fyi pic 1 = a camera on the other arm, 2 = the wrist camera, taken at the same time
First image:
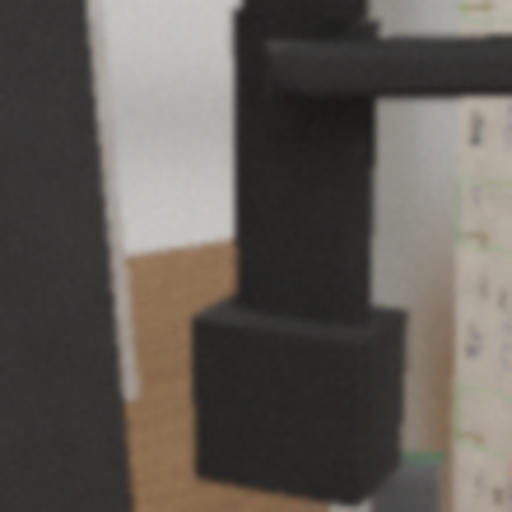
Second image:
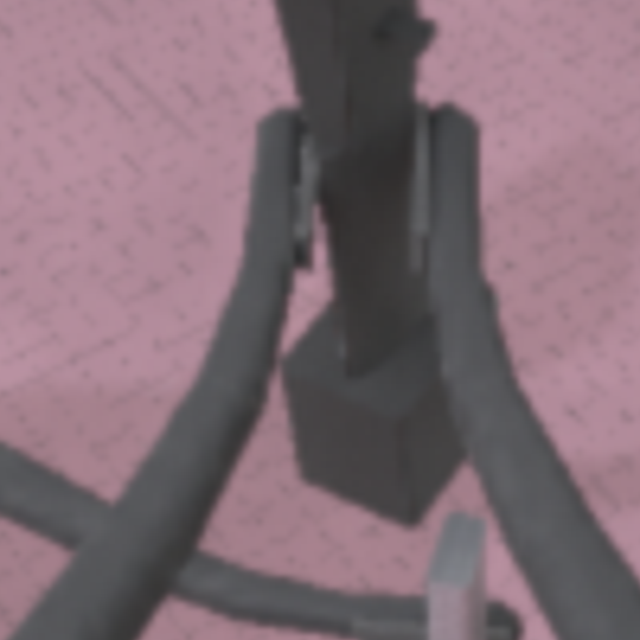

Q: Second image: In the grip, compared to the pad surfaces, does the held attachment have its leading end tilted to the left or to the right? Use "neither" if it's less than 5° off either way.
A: neither

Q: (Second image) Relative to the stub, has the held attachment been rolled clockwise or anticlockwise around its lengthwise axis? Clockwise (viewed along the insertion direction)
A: clockwise

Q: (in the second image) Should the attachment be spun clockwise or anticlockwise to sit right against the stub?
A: anticlockwise

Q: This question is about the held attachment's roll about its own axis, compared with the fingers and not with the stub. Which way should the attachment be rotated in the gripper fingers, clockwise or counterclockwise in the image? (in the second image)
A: Counterclockwise

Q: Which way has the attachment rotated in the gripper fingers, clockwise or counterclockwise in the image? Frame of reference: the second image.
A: Clockwise

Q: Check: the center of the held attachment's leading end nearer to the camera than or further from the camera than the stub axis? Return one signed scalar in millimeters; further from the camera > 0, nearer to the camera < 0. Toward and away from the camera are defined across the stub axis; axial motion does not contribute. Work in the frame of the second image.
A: 11.4

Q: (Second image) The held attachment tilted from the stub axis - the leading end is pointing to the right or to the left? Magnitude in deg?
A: 3.3° right

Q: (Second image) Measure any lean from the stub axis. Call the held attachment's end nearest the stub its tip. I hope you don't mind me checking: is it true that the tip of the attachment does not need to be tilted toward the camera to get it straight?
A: No

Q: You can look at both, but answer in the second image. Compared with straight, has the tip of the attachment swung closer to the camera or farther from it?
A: farther
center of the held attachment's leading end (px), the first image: (300, 472)
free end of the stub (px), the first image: (407, 456)
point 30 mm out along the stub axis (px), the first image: (402, 139)
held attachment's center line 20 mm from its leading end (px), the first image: (302, 259)
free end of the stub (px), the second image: (457, 549)
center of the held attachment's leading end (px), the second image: (402, 441)
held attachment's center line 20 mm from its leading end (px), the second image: (384, 287)
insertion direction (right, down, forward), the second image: [0.02, 0.78, 0.63]
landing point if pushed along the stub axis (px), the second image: (402, 447)
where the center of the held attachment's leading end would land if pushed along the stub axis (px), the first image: (300, 481)
